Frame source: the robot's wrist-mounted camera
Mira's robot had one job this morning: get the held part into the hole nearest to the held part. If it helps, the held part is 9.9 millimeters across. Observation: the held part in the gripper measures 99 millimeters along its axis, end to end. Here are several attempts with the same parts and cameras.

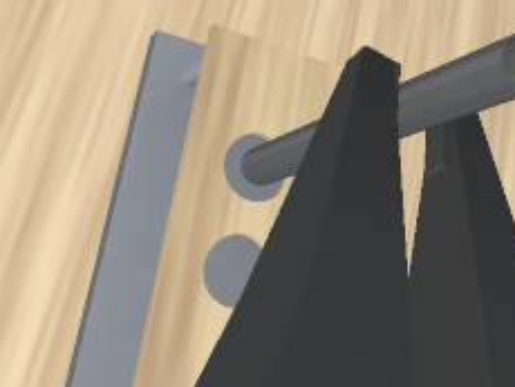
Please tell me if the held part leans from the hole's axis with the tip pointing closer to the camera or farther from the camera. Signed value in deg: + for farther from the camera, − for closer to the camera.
0
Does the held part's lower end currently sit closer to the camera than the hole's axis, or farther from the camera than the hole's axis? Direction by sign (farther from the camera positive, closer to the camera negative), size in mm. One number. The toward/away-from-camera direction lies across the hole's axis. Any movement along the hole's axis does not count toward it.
0.0
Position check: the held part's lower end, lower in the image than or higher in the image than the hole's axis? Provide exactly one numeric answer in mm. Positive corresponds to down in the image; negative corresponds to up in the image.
0.0
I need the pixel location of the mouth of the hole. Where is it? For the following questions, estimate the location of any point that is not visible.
[257, 167]

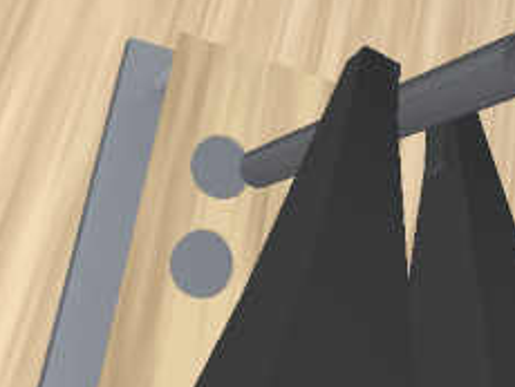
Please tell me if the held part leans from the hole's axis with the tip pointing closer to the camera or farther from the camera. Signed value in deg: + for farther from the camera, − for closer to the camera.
0
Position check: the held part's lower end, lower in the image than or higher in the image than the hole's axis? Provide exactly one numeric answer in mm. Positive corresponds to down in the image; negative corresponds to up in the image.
4.0
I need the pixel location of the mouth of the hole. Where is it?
[222, 166]
